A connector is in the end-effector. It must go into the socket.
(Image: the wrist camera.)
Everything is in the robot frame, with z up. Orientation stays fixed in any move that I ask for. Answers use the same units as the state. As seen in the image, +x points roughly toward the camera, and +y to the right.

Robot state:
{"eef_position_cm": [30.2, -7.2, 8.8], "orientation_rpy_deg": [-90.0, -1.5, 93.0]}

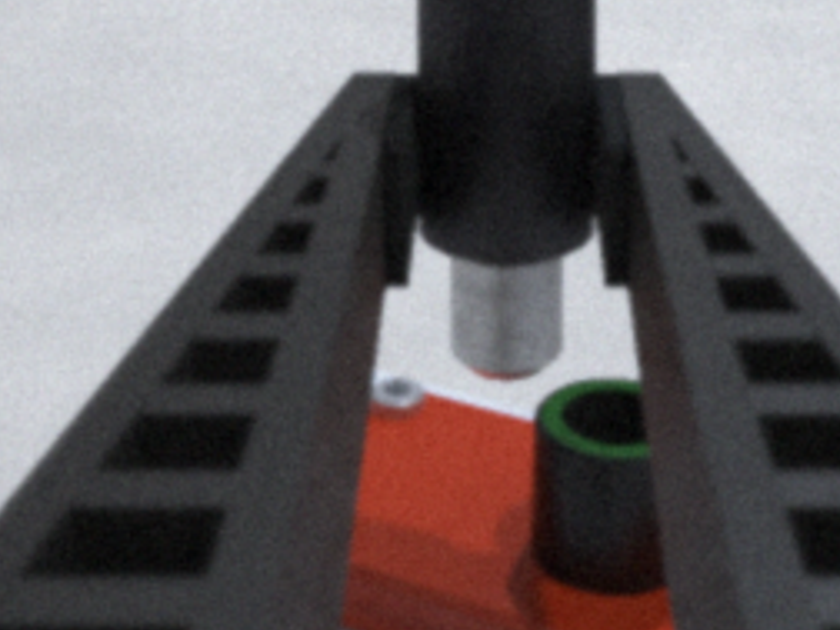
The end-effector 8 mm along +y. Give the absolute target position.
[30.2, -6.4, 8.8]

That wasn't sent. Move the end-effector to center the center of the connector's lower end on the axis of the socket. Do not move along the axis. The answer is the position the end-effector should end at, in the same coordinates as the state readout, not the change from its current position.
[29.1, -6.1, 8.8]

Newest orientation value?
[-90.0, -1.5, 93.0]
